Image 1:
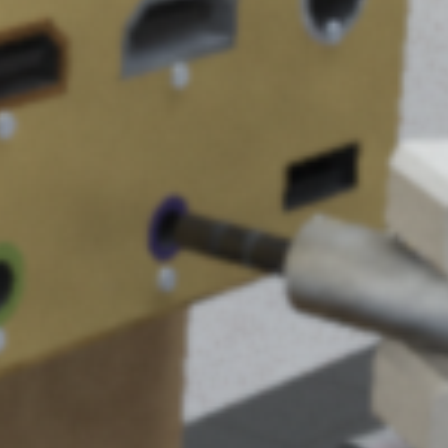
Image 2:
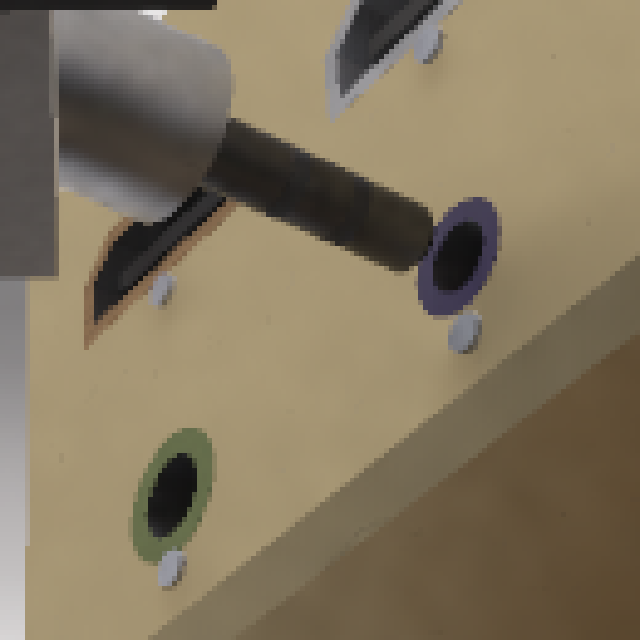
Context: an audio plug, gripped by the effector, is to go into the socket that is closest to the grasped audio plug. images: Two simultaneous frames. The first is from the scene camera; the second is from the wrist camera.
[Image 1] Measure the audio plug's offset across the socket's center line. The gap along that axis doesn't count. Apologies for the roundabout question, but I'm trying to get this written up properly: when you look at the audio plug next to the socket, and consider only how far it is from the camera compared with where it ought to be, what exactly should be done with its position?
Move it farther from the camera
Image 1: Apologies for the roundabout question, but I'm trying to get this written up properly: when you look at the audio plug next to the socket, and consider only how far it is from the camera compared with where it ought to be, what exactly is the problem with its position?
It's too close to the camera
